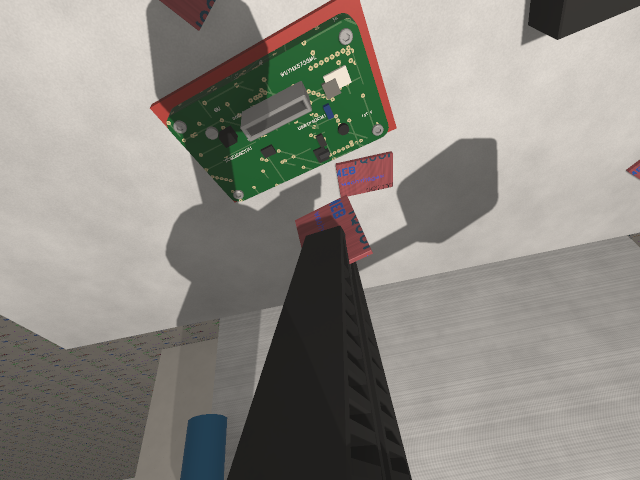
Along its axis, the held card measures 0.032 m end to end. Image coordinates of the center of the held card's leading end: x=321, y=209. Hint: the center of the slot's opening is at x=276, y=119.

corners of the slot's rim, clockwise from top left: x=246, y=130, x=302, y=101, x=306, y=109, x=251, y=137
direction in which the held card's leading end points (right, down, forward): [-0.21, -0.69, 0.69]
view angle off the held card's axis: 41°
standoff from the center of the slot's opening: 25.1 mm
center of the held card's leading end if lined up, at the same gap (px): x=278, y=154
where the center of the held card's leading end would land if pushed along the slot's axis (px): x=314, y=173
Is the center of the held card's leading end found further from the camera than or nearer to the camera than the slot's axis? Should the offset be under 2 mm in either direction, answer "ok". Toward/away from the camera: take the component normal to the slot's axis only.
further
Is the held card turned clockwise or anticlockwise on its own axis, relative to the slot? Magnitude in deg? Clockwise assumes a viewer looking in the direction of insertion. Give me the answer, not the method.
0°
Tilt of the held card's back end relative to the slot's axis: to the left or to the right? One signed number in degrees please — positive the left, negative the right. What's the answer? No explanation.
-5
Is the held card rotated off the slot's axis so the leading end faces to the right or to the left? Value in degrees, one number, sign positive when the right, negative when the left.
-5
